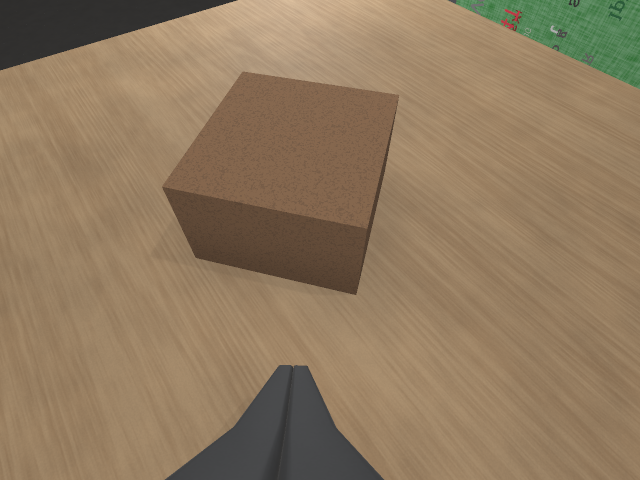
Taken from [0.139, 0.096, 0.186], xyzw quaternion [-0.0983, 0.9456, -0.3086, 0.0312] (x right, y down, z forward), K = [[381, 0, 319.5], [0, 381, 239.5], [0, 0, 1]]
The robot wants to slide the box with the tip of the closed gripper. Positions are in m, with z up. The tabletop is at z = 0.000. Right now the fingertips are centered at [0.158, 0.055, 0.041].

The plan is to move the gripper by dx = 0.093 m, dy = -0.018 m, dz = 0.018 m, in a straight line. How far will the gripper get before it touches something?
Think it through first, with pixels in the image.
Path of the gripper's tip: [293, 372] to [72, 263]
Height above the table: 0.041 m to 0.059 m
Nothing is in the way.
Answer: All the way
